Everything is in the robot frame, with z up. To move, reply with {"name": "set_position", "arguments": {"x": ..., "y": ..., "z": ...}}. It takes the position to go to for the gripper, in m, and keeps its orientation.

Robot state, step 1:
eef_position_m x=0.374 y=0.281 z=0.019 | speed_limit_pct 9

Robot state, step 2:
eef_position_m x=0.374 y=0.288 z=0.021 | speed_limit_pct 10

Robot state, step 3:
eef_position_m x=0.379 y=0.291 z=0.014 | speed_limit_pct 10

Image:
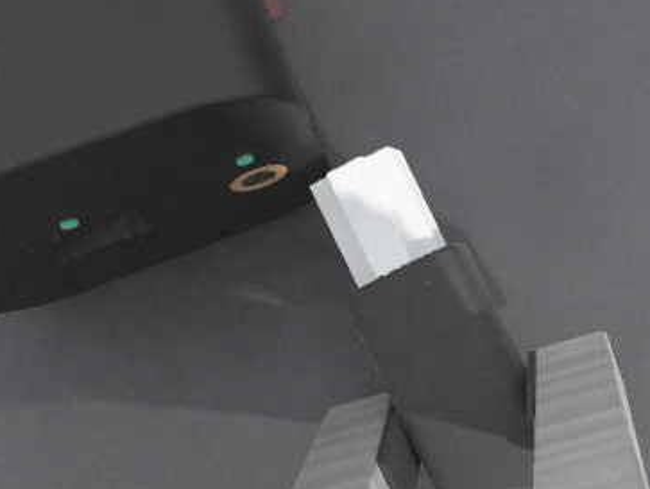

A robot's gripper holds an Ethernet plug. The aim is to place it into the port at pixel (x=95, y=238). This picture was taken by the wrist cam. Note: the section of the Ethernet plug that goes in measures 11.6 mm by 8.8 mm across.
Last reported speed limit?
10%
